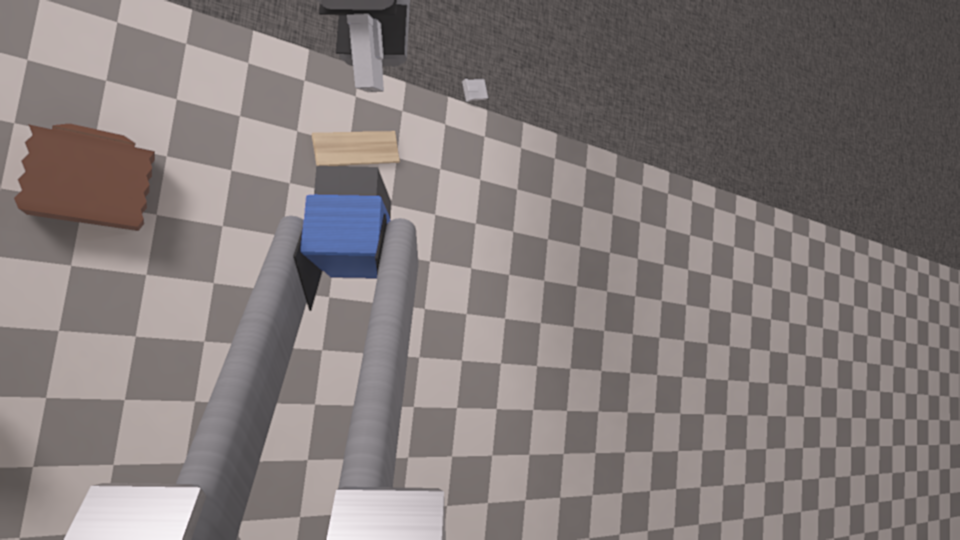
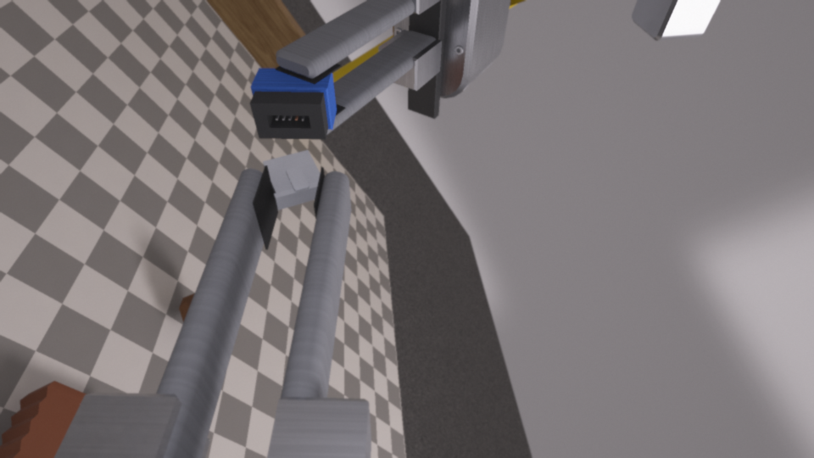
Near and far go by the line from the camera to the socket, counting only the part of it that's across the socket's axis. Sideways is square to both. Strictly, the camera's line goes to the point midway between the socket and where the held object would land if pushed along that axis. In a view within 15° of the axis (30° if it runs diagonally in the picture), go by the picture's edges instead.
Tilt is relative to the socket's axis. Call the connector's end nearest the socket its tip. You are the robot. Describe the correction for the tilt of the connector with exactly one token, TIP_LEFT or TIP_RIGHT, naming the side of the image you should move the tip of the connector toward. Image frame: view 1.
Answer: TIP_LEFT
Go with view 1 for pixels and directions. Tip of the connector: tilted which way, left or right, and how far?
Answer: 9.3° to the right
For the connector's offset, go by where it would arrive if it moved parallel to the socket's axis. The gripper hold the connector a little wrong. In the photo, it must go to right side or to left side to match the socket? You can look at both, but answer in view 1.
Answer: Left side
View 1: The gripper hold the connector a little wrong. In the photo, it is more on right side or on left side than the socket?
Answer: Right side
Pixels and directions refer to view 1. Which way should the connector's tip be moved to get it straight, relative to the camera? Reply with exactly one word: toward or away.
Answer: toward
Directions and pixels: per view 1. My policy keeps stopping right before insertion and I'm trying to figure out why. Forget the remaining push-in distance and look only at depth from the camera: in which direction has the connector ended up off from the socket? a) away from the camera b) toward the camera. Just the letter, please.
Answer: b
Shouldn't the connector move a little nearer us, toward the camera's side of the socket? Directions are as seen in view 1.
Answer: No
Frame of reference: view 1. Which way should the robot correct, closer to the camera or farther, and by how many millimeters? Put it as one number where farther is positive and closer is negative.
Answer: +5.1 mm
